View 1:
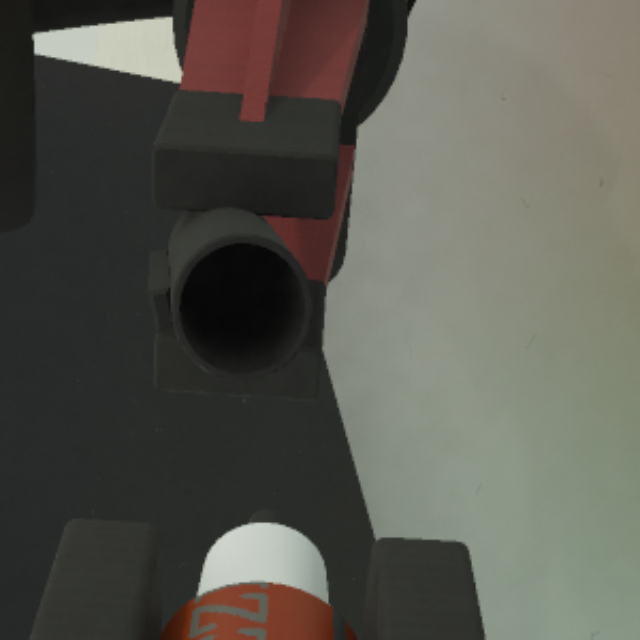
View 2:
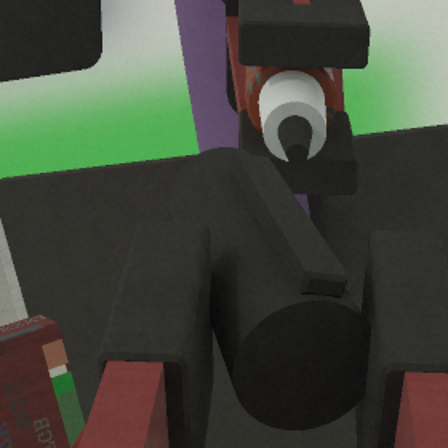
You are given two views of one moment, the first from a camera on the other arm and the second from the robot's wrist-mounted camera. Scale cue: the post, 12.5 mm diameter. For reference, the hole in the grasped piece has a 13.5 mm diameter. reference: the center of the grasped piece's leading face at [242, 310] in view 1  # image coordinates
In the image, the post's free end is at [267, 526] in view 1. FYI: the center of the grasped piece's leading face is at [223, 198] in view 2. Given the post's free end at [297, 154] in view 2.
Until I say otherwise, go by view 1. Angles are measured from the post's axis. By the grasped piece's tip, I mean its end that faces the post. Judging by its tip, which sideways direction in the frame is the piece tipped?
Right
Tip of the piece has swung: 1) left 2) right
2
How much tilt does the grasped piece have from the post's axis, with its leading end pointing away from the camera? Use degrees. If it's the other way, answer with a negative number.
-11.8
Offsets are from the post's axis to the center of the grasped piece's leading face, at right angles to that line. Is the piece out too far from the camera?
No
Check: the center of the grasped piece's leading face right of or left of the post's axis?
Left
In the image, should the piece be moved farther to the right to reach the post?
Yes
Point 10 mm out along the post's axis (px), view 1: [270, 477]
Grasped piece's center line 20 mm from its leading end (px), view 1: [232, 282]
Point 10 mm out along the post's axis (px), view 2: [300, 180]
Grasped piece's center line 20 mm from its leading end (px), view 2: [251, 256]
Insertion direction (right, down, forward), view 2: [-0.06, -0.60, 0.80]
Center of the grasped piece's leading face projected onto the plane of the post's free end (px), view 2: [226, 129]
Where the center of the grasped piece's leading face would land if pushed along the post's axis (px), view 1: [229, 409]
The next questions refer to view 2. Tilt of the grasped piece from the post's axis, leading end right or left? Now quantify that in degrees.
11.8° left
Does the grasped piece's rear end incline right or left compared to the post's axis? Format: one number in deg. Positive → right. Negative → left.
11.8
